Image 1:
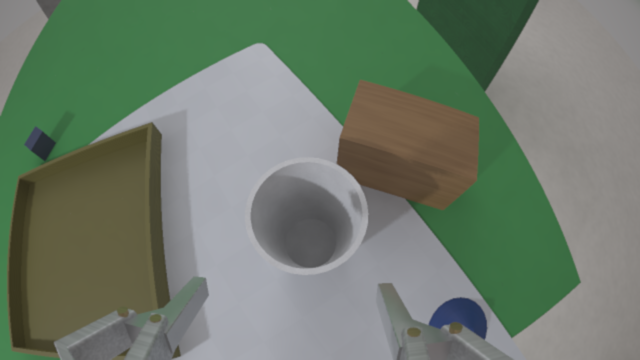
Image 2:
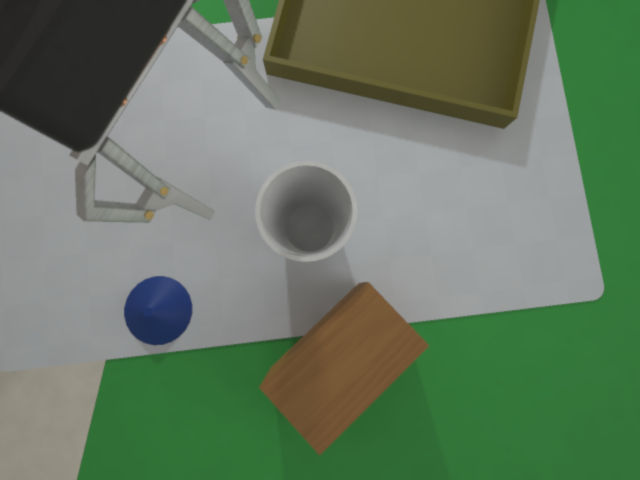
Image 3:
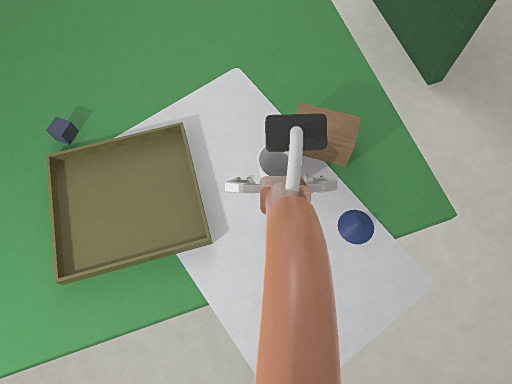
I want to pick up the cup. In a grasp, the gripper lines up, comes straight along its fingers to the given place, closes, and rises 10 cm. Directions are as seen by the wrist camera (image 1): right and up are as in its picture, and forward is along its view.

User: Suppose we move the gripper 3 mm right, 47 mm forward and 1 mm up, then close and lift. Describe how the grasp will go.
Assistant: It slips out as the fingers close.
